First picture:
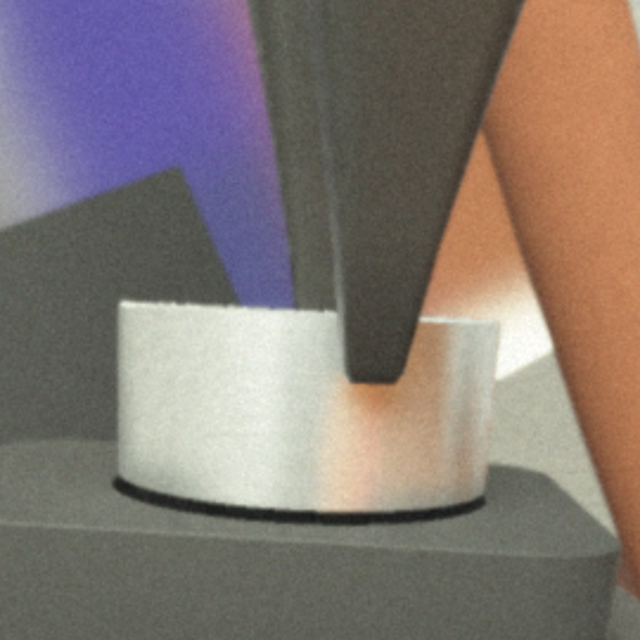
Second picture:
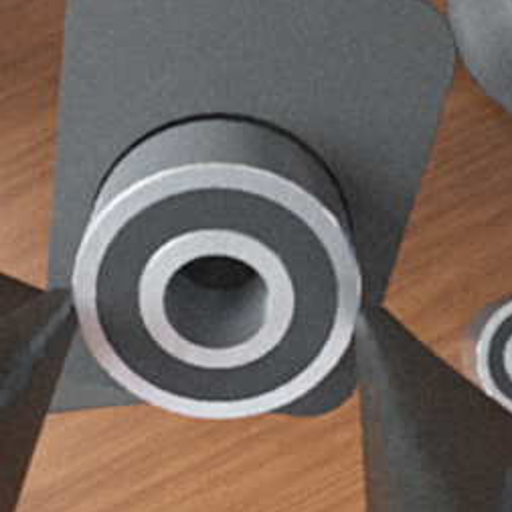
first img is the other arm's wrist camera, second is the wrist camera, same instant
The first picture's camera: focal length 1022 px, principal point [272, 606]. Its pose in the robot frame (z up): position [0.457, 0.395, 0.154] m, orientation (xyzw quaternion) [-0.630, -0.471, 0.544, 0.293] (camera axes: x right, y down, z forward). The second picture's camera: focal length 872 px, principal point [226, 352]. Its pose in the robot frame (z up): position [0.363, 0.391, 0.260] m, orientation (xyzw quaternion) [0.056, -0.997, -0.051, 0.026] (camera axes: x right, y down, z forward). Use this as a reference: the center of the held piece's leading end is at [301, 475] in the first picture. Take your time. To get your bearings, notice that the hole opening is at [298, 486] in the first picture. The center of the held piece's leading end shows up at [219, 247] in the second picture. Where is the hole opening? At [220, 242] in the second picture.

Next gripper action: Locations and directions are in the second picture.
It's lined up and straight, so push it straight in.
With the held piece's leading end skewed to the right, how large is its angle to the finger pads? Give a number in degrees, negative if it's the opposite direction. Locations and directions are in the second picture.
-3
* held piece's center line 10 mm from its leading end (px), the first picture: [306, 368]
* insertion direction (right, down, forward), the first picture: [-0.04, 0.96, 0.28]
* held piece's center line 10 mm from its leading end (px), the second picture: [217, 282]
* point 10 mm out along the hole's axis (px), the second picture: [218, 277]
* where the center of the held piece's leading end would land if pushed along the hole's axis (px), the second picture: [219, 244]
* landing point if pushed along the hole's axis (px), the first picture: [300, 486]
